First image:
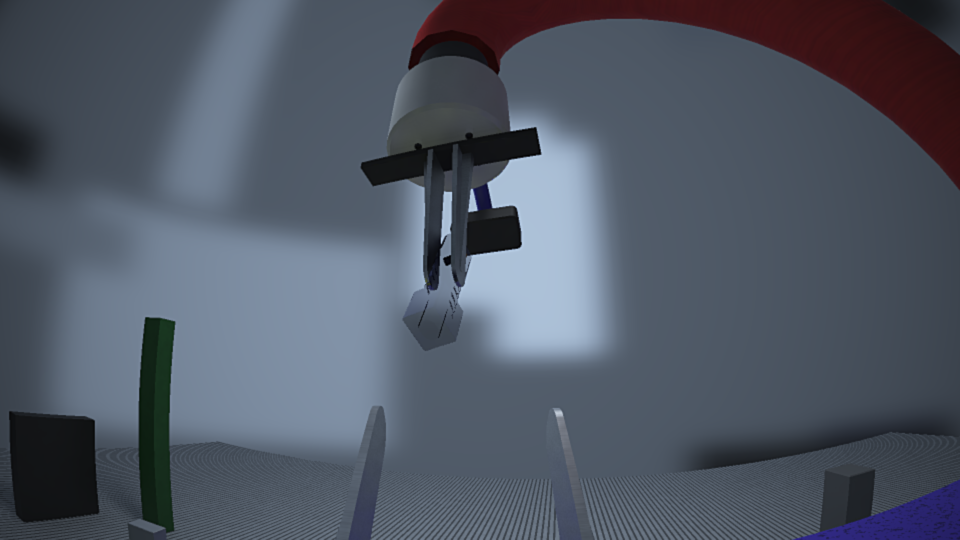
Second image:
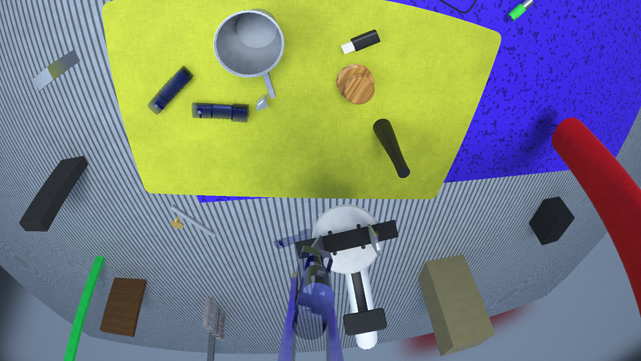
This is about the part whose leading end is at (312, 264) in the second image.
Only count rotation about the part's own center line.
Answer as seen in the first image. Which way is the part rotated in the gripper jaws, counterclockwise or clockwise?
counterclockwise
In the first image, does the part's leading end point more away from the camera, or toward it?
toward
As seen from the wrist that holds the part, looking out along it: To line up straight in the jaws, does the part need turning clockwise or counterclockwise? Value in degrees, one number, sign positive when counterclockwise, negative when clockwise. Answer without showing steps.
15
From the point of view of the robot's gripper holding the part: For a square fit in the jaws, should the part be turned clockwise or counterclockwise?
counterclockwise
